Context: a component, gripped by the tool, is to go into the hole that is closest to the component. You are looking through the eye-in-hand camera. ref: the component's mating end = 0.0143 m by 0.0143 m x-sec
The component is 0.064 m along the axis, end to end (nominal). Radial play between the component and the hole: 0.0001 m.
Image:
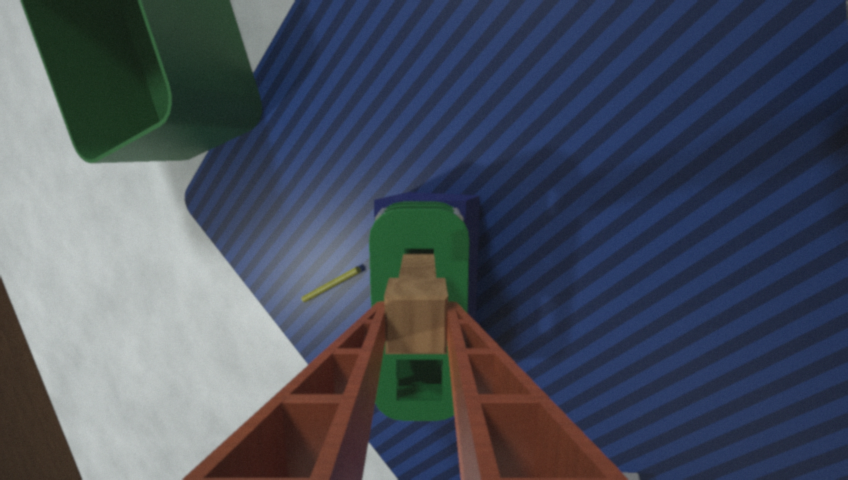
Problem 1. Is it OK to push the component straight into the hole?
Yes. It's lined up and straight, so guide it straight in.
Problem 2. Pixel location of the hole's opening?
[419, 262]
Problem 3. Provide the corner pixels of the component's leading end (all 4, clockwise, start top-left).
[403, 254], [433, 254], [433, 283], [403, 283]
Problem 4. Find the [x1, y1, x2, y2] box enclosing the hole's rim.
[404, 248, 433, 276]
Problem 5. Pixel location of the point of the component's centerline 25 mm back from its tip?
[417, 286]
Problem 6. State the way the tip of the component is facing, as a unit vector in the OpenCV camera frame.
[0.00, -0.22, 0.98]
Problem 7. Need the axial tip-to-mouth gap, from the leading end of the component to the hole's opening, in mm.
11
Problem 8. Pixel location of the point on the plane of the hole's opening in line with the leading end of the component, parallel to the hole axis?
[419, 262]
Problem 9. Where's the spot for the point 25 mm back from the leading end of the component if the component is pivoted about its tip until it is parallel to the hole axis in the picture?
[417, 286]
